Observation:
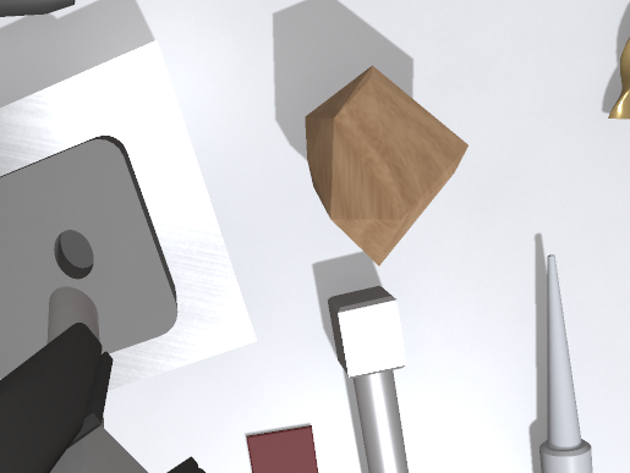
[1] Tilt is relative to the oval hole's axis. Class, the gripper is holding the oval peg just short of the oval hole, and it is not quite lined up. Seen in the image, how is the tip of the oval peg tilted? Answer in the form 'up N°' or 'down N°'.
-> up 15°

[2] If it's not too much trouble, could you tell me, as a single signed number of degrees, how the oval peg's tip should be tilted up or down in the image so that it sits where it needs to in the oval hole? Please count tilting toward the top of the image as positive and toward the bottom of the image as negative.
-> -15°

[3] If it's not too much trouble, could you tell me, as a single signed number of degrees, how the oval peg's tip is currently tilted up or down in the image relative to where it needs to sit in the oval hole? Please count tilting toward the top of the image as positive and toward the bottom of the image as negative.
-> +15°

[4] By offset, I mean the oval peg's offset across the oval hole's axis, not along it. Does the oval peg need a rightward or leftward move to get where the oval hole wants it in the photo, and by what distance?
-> Leftward, 5 mm

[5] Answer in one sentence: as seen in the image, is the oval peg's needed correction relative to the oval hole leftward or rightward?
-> Its needed correction is leftward.

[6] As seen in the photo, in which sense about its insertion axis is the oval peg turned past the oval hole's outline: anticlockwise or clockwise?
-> anticlockwise

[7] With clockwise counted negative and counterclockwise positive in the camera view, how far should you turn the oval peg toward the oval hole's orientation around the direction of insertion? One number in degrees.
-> -18°

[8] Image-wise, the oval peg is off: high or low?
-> Low

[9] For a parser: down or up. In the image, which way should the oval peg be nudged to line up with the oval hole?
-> up

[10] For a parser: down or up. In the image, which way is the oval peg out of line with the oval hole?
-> down

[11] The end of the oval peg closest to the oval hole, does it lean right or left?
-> It leans left.

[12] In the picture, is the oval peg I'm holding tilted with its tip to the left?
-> Yes
